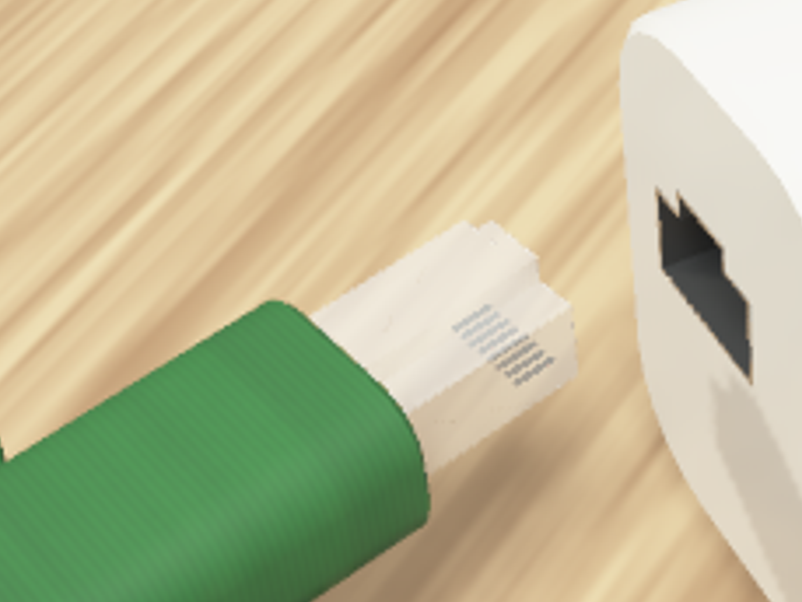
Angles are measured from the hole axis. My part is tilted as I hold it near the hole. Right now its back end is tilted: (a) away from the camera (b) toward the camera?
b
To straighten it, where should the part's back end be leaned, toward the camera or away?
It should be leaned away from the camera.
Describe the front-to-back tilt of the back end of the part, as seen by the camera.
Leaning toward the camera
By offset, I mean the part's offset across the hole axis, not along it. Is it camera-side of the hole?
No.
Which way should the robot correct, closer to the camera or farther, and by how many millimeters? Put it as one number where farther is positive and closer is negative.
-4.6 mm
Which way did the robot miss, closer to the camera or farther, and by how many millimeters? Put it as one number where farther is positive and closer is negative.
+4.6 mm
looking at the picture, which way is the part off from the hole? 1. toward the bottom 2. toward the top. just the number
2
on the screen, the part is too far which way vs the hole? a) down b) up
b
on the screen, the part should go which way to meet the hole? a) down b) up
a
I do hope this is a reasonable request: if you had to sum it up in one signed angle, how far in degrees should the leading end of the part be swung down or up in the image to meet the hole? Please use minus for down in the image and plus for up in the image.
-10°
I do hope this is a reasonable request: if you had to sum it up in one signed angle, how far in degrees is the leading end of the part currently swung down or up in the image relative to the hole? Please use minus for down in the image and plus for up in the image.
+10°
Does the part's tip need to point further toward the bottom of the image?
Yes
